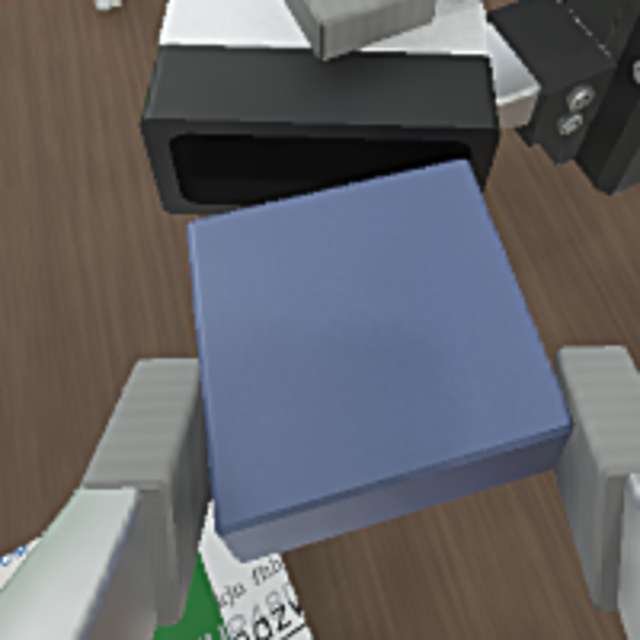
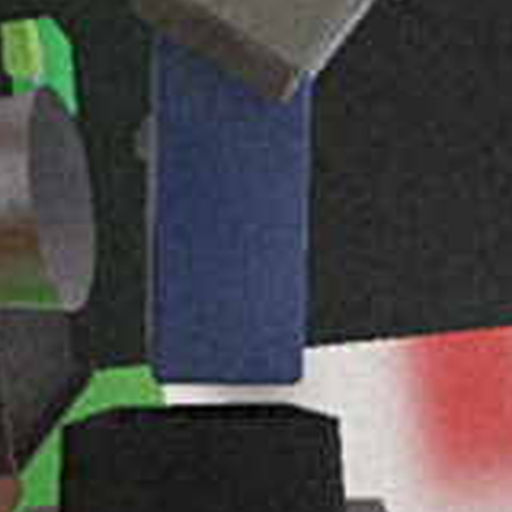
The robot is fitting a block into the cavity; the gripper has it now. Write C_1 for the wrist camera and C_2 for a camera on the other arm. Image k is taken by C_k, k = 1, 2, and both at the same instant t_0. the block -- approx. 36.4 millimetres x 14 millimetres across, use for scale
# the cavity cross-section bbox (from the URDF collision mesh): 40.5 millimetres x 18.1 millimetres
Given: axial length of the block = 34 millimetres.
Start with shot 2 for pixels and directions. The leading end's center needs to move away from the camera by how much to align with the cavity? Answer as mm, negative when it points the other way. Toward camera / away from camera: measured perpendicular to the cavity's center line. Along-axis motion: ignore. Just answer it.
1.8

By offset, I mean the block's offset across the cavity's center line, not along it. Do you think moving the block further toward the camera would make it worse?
Yes

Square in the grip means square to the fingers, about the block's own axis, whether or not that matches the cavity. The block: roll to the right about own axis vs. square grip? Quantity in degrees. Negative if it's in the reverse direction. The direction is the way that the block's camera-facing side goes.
1

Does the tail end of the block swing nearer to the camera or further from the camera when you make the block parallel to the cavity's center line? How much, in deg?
14° further

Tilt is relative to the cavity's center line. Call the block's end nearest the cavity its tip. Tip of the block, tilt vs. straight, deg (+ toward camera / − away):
-14°

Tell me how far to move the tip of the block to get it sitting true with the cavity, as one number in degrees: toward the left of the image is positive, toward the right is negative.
-3°

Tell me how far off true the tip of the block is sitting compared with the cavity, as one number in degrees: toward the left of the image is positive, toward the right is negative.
3°

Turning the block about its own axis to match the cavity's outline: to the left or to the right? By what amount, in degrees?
5° left

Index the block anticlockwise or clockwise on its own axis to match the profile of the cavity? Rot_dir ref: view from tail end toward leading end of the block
Clockwise
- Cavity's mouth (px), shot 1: (322, 174)
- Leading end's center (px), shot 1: (334, 215)
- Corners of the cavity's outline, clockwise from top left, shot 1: (165, 132), (476, 141), (457, 210), (182, 204)
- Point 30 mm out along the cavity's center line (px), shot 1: (311, 401)
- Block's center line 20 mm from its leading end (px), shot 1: (370, 363)
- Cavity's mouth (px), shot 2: (199, 410)
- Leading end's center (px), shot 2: (209, 345)
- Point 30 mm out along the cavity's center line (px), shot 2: (192, 155)
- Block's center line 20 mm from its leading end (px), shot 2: (213, 169)
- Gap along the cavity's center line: 7.1 mm
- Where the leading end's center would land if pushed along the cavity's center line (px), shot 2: (211, 410)
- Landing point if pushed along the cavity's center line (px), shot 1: (335, 169)
